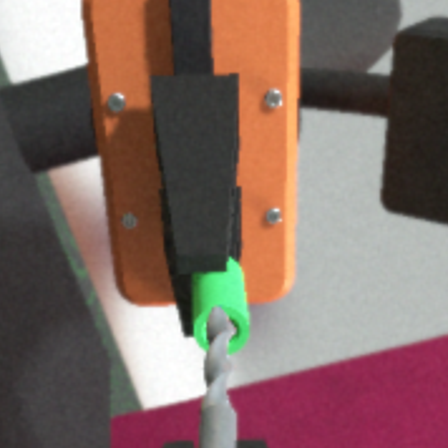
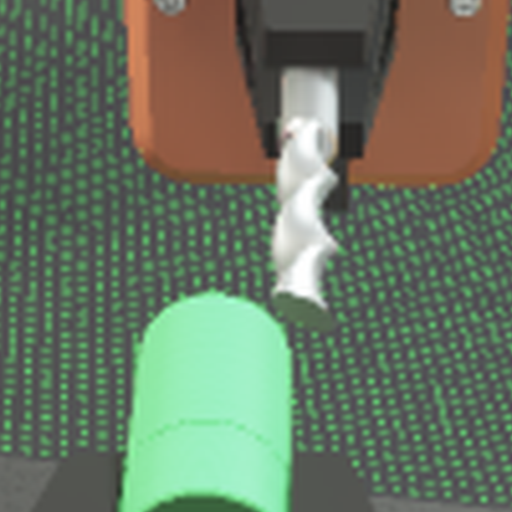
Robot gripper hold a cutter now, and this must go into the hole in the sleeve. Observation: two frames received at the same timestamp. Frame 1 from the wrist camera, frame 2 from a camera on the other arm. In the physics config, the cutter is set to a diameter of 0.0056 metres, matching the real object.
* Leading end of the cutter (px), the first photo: (221, 318)
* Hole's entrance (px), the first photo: (221, 331)
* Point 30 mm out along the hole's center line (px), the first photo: (227, 418)
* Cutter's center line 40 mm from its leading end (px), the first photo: (217, 442)
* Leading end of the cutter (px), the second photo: (303, 311)
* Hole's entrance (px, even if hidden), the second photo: (214, 360)
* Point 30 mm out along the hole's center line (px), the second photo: (224, 181)
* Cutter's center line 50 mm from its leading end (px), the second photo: (309, 87)
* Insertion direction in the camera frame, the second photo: [0.00, 0.60, -0.80]
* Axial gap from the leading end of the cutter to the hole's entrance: 7.1 mm
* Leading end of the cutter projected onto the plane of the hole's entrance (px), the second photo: (304, 360)
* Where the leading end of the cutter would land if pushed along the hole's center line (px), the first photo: (220, 300)
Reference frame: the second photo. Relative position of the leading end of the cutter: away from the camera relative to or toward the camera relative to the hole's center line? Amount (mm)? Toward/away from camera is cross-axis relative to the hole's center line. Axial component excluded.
Toward, 0.2 mm
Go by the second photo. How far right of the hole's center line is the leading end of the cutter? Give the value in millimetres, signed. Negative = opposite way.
+6.7
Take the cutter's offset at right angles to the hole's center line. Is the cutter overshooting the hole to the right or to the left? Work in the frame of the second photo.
right
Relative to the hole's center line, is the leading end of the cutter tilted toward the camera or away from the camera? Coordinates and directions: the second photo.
Toward
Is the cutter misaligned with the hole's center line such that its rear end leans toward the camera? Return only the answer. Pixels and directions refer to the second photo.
No
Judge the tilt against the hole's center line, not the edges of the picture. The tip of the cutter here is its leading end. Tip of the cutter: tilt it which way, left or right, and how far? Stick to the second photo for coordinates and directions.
2° to the right
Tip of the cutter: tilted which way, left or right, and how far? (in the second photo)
2° to the left
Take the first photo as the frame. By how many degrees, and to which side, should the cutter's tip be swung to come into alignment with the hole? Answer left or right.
3 degrees, left
